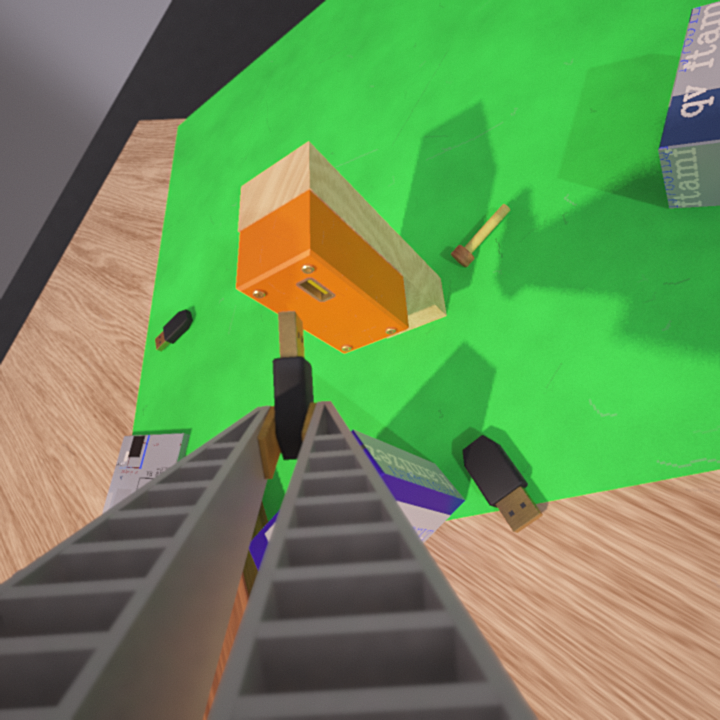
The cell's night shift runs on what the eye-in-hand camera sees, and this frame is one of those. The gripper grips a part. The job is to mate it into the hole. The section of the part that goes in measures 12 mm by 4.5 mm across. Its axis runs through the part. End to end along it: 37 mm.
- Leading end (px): [290, 316]
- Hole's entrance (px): [316, 290]
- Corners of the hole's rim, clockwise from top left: [298, 284], [310, 278], [333, 295], [321, 300]
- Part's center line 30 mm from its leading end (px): [296, 430]
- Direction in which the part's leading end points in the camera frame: [-0.07, -0.99, 0.16]
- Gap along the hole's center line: 29.0 mm
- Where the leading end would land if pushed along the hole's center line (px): [291, 232]
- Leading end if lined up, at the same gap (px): [317, 365]
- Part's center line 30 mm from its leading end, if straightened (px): [289, 423]
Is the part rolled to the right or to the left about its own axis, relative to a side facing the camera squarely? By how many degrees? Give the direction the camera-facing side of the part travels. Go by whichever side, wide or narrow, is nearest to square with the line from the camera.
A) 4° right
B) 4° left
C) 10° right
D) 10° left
D
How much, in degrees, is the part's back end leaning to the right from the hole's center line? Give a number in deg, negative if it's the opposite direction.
3
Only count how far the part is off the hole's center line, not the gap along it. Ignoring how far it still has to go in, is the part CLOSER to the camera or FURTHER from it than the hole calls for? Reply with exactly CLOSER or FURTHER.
CLOSER
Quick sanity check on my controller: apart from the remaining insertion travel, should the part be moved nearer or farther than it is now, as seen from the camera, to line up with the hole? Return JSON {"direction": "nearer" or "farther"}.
{"direction": "farther"}
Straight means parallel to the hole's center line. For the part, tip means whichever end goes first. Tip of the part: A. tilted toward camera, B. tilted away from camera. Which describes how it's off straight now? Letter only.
A
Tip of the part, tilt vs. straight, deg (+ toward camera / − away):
18°
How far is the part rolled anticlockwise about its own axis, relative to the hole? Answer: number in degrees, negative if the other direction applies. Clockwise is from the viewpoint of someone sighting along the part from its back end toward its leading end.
-31
